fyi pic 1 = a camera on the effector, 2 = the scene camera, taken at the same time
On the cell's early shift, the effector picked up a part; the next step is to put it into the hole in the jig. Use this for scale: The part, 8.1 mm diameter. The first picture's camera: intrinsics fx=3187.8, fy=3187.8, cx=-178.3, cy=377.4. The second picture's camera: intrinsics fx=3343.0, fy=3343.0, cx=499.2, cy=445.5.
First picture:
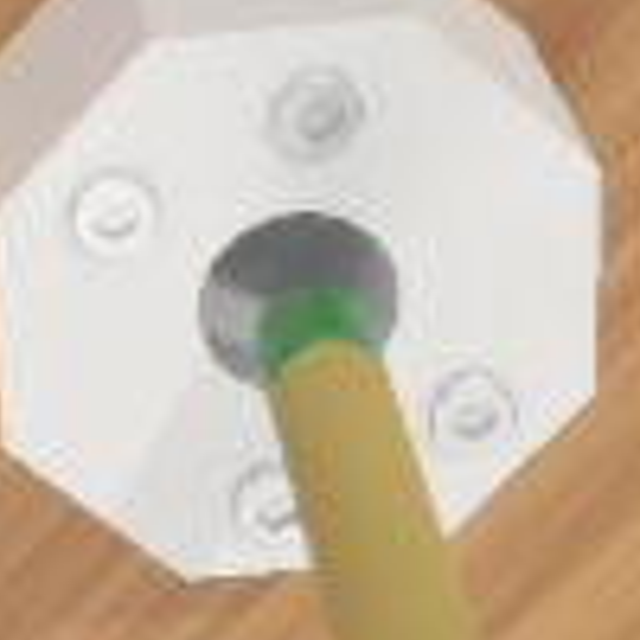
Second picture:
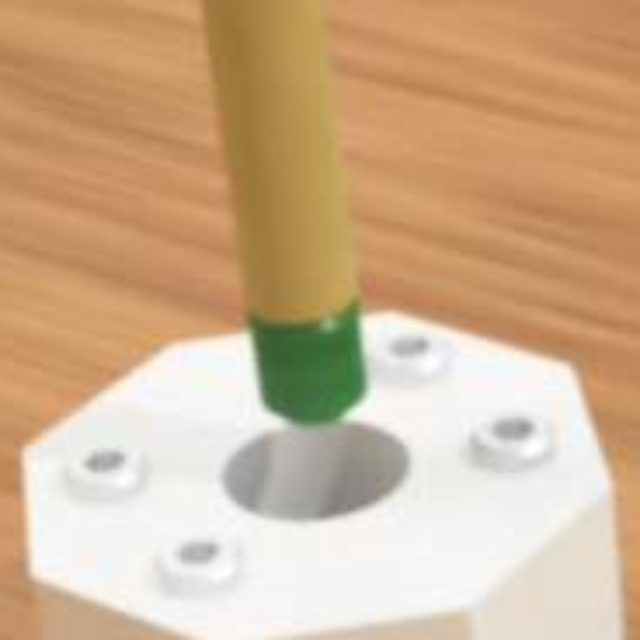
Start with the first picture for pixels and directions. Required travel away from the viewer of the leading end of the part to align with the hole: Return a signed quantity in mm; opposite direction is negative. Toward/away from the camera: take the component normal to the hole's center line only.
0.6
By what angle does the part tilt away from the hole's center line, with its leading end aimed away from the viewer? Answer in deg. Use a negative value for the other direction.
0
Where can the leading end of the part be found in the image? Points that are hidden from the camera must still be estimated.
(311, 333)
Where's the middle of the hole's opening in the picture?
(299, 304)
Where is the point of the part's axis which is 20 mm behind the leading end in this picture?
(355, 478)
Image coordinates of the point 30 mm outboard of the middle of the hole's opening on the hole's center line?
(364, 519)
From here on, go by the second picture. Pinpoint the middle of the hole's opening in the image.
(316, 469)
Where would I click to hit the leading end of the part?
(315, 403)
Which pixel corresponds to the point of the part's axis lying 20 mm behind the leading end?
(282, 158)
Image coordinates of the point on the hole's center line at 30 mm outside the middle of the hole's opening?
(268, 102)
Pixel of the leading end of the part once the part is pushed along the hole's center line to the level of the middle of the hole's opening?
(324, 468)
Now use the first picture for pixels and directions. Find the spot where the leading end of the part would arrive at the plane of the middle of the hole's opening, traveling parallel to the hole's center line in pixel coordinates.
(300, 297)
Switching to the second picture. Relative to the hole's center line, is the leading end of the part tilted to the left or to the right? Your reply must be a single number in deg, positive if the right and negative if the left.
0
